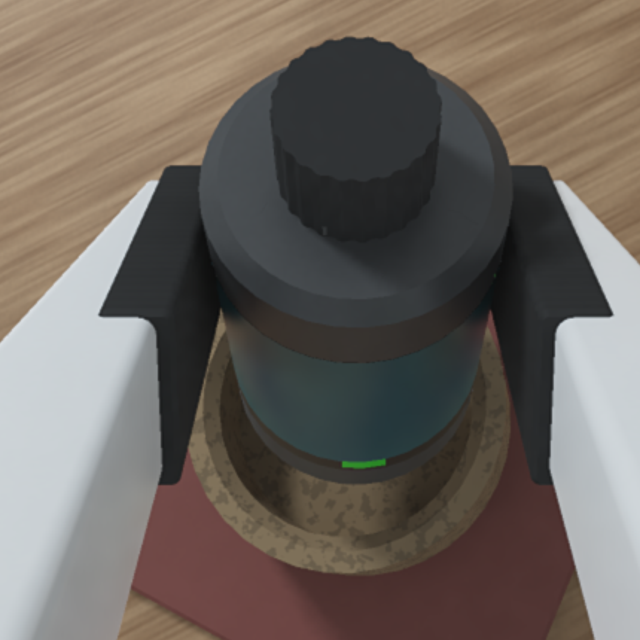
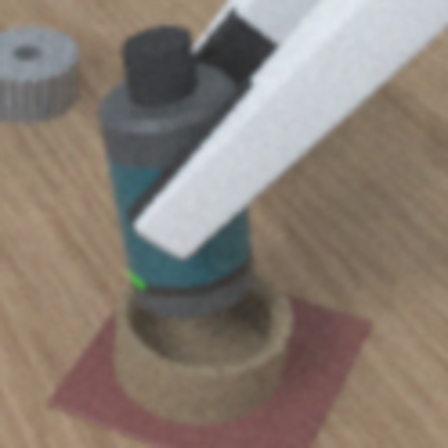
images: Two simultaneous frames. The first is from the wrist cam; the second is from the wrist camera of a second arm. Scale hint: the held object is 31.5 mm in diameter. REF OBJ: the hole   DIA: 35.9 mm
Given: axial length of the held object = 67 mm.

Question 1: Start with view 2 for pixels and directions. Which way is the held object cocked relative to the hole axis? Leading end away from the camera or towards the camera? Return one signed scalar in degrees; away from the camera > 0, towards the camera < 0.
-7

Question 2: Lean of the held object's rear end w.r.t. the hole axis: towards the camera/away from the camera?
Away

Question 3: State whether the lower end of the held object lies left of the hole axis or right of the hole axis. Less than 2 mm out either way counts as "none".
Left

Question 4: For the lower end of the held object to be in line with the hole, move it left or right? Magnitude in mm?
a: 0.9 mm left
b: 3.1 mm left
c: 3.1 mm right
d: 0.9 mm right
c

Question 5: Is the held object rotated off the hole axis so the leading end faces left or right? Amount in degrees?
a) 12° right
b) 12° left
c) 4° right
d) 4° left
a

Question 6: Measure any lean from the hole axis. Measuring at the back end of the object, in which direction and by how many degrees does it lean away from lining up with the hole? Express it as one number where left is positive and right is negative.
+12°
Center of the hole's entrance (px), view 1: (342, 400)
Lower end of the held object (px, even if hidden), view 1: (355, 372)
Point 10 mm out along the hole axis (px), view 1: (331, 389)
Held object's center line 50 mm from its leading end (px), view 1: (355, 195)
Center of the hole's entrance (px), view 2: (203, 312)
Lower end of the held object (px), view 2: (194, 287)
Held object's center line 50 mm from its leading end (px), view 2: (166, 111)
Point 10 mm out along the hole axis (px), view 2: (206, 284)
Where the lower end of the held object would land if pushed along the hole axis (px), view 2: (192, 305)
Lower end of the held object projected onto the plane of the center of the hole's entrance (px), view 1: (362, 379)
